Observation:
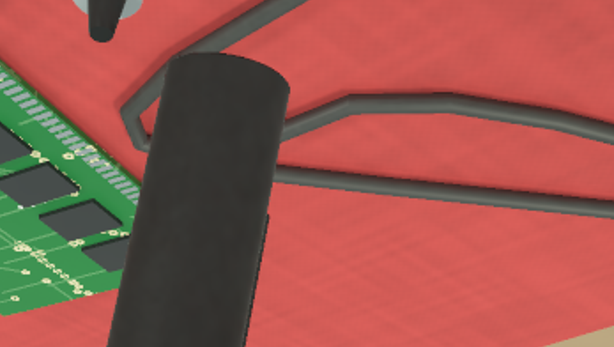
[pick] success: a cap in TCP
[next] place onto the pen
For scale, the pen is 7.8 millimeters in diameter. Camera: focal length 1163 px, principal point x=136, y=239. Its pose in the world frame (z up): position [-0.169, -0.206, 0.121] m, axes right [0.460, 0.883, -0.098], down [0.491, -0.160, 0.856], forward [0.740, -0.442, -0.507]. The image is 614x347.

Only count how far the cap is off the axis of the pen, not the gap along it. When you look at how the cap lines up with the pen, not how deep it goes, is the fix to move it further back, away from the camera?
No

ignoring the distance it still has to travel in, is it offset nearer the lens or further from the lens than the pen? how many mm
further from the lens, 1 mm

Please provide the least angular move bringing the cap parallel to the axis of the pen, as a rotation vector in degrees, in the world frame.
[-14, -12, 0]

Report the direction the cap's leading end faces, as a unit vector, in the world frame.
[-0.21, 0.23, -0.95]

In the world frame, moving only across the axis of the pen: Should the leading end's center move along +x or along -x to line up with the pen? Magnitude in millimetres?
7 mm -x

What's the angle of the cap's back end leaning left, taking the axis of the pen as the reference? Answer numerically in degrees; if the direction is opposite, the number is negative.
6

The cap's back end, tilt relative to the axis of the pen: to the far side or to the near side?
Far side

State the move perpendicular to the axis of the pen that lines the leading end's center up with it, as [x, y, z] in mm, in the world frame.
[-7.4, -10.1, 0.0]

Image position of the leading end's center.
x=228, y=77

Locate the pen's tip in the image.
x=101, y=34

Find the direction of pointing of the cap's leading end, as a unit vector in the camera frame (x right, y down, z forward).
[0.20, -0.95, 0.23]

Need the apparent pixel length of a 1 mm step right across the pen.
10.5

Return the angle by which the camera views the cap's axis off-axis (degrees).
68

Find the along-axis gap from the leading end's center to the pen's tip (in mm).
2

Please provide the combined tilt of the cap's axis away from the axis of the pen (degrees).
18
